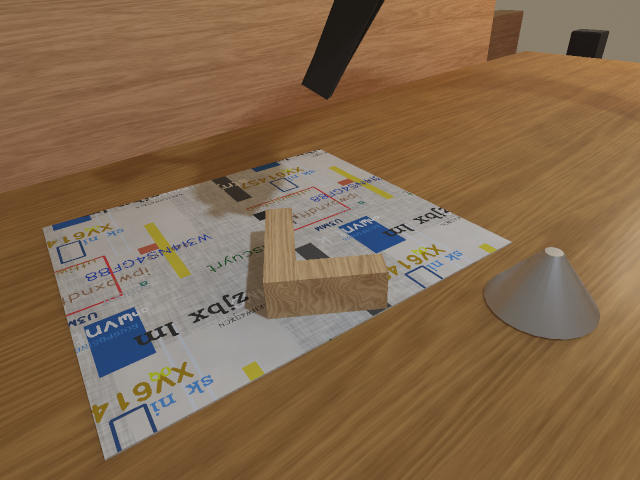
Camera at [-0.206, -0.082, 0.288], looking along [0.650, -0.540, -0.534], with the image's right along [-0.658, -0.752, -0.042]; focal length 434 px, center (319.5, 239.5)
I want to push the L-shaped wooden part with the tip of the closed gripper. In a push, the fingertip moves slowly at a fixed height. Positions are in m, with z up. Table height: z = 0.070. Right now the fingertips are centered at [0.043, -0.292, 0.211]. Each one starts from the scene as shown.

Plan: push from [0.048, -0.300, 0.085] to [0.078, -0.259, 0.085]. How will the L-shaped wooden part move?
It slides, and turns counterclockwise by about 25° (seen from above).

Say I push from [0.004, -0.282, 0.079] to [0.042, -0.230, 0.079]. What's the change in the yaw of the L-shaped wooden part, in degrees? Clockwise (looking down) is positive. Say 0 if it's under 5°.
-11

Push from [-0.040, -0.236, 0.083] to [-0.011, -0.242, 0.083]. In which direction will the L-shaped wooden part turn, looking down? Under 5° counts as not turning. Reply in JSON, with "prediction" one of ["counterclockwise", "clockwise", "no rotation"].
{"prediction": "no rotation"}

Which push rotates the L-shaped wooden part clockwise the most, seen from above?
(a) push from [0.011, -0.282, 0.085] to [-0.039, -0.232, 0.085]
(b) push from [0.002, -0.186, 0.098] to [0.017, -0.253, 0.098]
(a)
